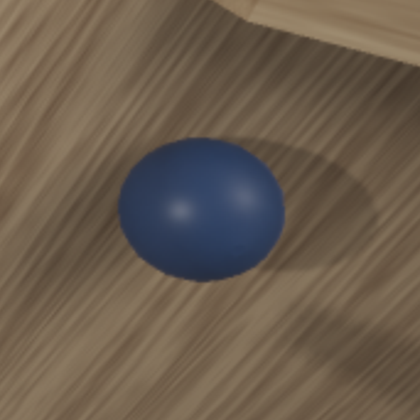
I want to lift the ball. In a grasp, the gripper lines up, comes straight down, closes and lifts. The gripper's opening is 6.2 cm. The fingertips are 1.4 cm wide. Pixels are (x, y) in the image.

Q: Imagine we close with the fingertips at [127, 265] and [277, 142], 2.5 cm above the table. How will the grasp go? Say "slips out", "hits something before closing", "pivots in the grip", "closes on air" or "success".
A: success
